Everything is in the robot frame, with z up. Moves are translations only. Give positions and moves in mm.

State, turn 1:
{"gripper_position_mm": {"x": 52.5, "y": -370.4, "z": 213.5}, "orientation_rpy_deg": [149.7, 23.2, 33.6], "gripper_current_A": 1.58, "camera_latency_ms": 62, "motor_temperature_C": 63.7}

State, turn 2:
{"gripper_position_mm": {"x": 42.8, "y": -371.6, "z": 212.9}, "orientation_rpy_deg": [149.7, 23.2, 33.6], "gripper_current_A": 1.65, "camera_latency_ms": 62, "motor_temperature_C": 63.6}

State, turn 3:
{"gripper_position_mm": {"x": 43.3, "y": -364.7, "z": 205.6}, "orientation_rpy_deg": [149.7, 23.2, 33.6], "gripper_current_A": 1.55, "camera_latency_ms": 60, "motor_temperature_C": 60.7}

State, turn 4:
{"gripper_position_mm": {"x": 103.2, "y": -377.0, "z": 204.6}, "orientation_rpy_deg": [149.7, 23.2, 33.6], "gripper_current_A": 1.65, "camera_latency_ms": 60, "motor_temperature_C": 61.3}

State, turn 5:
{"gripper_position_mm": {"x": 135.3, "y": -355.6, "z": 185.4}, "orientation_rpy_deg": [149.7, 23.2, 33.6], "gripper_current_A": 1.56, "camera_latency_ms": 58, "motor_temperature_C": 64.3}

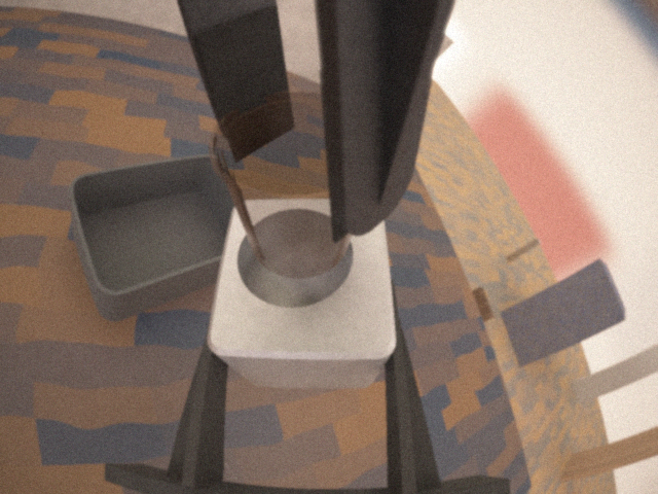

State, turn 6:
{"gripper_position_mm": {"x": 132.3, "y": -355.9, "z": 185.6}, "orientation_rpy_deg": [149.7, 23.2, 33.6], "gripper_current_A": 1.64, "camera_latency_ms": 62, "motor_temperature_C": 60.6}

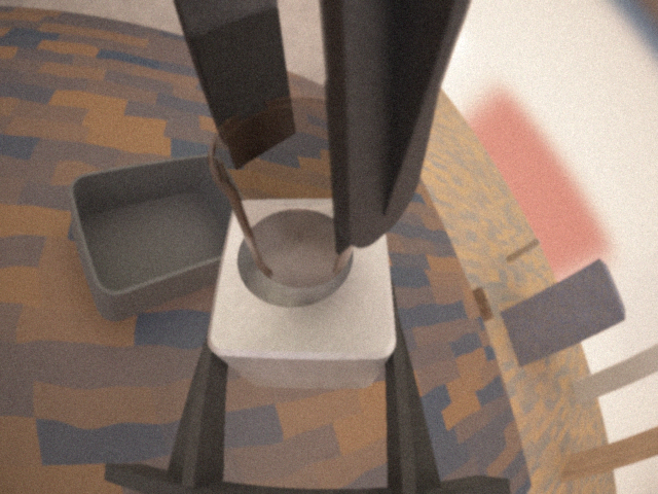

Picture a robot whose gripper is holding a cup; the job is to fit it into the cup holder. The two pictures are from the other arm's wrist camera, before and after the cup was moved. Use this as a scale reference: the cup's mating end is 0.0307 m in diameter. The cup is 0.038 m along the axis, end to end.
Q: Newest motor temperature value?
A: 60.6 C
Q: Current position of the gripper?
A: {"x": 132.3, "y": -355.9, "z": 185.6}
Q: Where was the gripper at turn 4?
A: {"x": 103.2, "y": -377.0, "z": 204.6}
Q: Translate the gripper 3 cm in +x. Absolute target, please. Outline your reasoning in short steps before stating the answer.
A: Now at {"x": 132.3, "y": -355.9, "z": 185.6}
Move by {"x": 30.0, "y": 0.0, "z": 0.0}
x: 132.3 + 30.0 = 162.3
y: -355.9 + 0.0 = -355.9
z: 185.6 + 0.0 = 185.6
Answer: {"x": 162.3, "y": -355.9, "z": 185.6}
